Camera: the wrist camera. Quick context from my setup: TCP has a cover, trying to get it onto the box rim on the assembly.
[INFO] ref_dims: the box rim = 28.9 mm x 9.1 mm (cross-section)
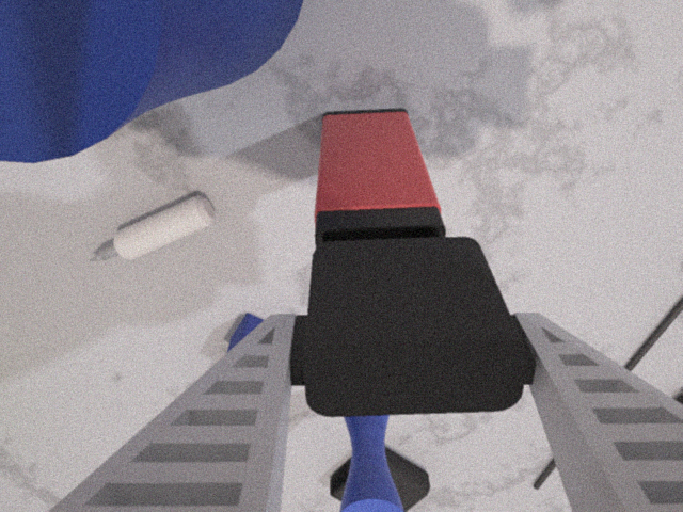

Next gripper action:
Shift the cover 0.0027 m left. Then slide it straight on.
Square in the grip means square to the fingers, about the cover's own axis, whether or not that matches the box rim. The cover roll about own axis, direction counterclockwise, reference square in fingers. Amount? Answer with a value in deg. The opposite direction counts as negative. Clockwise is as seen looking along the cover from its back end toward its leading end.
2
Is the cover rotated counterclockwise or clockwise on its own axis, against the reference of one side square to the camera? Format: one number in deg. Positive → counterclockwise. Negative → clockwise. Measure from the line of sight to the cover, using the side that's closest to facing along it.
-8
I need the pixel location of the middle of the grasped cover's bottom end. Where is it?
(396, 269)
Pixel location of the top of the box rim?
(380, 245)
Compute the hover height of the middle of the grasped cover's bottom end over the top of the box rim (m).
0.0112 m
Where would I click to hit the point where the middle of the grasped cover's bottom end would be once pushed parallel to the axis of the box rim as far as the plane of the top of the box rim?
(392, 245)
